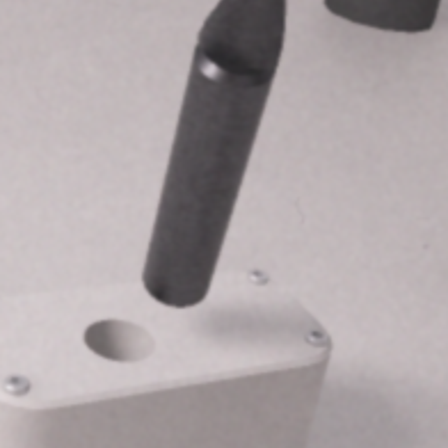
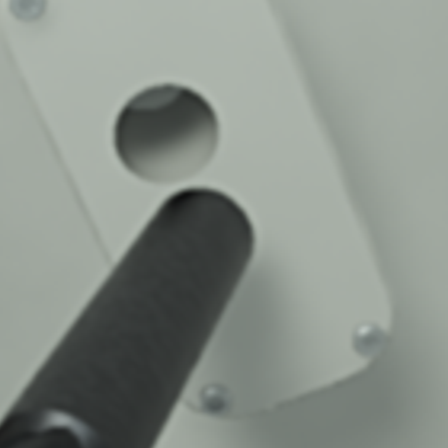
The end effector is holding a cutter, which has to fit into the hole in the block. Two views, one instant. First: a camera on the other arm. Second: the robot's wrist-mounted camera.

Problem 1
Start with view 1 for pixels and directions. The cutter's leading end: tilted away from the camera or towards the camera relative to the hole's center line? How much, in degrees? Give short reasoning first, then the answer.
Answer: If it were straight, the cutter would be seen about 59° from end-on
It's seen about 39° from end-on
Its back end leans 59 - 39 = 20° towards the camera, so its leading end points away from the camera
Answer: Away, 20°

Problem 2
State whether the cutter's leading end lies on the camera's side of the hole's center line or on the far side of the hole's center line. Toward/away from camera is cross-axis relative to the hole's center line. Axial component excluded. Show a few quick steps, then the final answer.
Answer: View 1: leading end at (174, 284), hole at (119, 340)
View 2: leading end at (205, 232), hole at (166, 134)
Let g be the gap along the axis, d the offset away from view 1's camera, and s the offset to the right in view 1
s ≈ 8.3 mm
In view 1 it looks 11.9 mm out along the axis: 0.83 g + 0.56 d - 0.01 s = 11.9
In view 2 it looks 1.0 mm across the axis (right is positive): 0.91 d - 0.42 s = 1.0
Solving: g = 11.1 mm, d = 4.9 mm
Answer: Far side
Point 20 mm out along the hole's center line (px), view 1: (135, 247)
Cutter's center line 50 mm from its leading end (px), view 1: (227, 87)
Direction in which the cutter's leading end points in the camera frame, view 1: [-0.13, 0.71, 0.69]
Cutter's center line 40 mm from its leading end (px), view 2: (108, 388)
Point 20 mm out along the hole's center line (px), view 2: (184, 191)
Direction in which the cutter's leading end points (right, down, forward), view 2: [0.35, -0.30, 0.89]
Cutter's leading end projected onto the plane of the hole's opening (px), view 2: (194, 198)
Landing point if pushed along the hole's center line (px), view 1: (165, 333)

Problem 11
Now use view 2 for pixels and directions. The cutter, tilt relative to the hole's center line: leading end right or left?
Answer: Right

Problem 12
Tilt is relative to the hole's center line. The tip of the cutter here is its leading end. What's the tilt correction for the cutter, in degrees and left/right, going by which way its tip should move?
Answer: 20° left
